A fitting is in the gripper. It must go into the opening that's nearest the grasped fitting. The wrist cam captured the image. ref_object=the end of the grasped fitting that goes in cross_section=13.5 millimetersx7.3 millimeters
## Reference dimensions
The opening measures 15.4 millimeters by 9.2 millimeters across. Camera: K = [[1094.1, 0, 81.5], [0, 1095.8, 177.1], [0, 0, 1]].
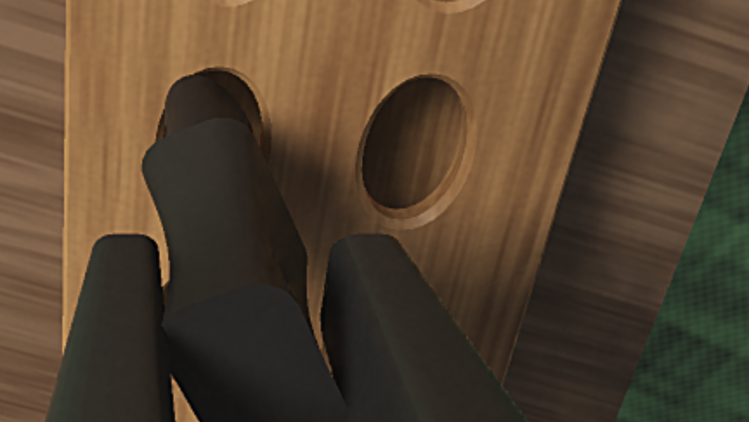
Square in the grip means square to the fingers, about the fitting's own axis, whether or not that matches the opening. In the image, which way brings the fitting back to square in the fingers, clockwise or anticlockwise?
clockwise
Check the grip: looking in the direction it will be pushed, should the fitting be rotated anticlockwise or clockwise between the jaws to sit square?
It should be rotated clockwise between the jaws.
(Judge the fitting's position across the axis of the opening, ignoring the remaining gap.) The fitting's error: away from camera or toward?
Toward the camera.
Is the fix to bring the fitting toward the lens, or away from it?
Away from the lens, 1.8 mm.
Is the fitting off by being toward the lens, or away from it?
Toward the lens, 1.8 mm.
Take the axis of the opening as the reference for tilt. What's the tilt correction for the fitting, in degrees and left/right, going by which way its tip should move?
2° right
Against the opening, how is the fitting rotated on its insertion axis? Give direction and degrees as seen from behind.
Anticlockwise 26°
